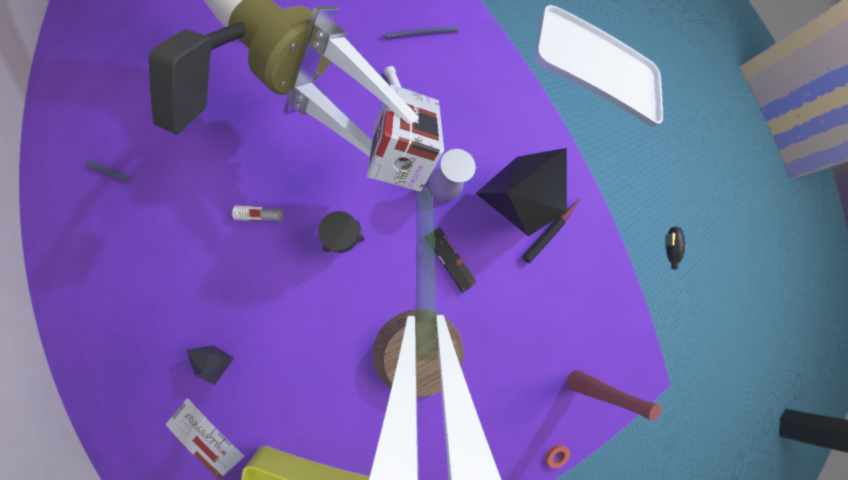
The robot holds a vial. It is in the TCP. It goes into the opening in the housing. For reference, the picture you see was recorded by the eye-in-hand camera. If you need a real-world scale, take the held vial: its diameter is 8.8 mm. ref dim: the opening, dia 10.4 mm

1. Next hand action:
Tilt the vial's tail end 2° further from the camera, pivoting on its tip. Shift the vial 13.0 mm to the left and 3.9 mm further from the camera. Then slide it straight in.
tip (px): (424, 188)
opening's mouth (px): (402, 164)
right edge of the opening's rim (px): (411, 164)
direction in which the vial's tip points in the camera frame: [-0.01, -0.77, 0.64]
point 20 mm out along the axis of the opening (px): (402, 186)
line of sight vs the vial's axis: 42°
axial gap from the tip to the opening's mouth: 25.8 mm
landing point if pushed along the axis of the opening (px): (423, 159)
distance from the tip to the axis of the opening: 13.5 mm
